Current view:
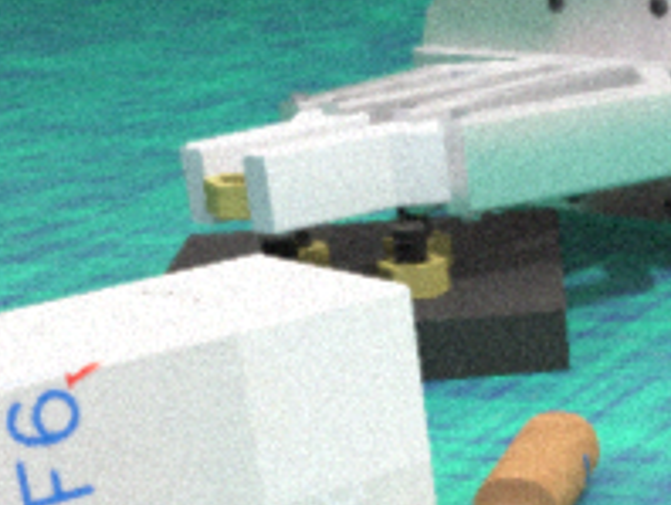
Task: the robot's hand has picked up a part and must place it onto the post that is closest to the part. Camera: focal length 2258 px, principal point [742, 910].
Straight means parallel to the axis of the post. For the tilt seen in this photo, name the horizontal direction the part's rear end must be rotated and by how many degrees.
Left, 5.6°
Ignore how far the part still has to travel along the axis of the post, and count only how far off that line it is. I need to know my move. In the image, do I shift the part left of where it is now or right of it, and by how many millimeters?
Right of it, 6.7 mm
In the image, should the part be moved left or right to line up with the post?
Right
